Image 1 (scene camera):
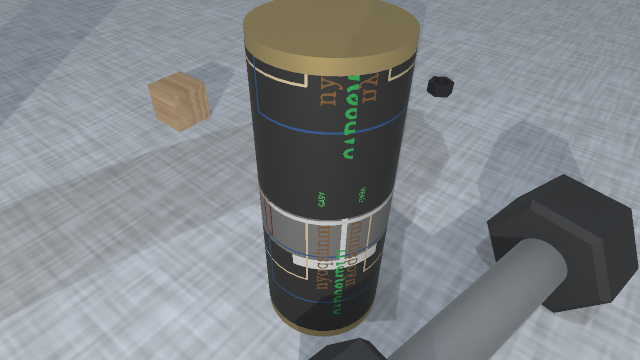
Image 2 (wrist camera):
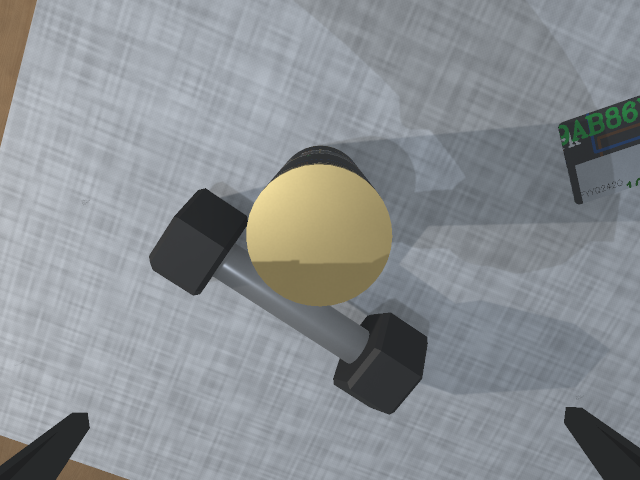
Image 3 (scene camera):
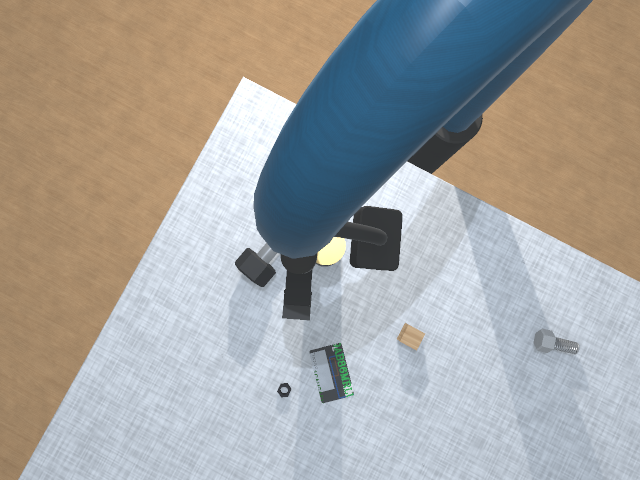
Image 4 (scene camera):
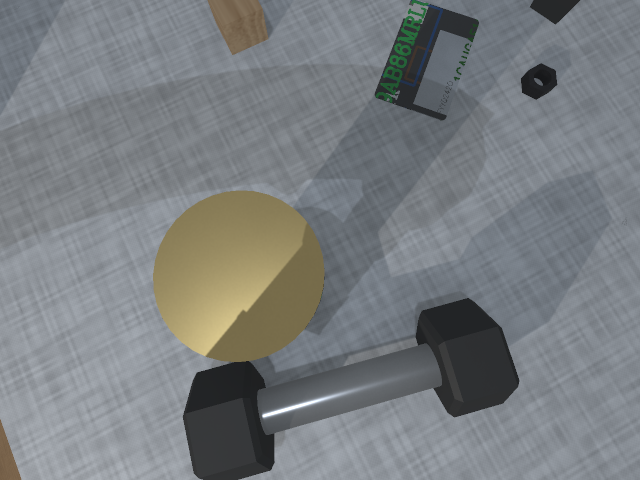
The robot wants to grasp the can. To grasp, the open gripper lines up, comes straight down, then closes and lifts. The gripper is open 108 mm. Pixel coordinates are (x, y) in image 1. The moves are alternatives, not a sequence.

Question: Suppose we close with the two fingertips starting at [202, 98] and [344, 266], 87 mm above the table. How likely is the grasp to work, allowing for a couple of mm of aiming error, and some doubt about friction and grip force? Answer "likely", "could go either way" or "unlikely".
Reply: unlikely

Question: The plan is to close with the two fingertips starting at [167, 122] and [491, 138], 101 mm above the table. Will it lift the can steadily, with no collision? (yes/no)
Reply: yes

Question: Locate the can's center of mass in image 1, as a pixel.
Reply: [325, 188]

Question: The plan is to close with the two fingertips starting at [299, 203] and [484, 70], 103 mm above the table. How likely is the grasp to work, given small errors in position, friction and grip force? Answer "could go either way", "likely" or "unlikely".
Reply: unlikely

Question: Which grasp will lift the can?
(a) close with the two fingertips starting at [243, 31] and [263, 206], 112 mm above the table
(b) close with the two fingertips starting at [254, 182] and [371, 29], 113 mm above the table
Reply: (b)
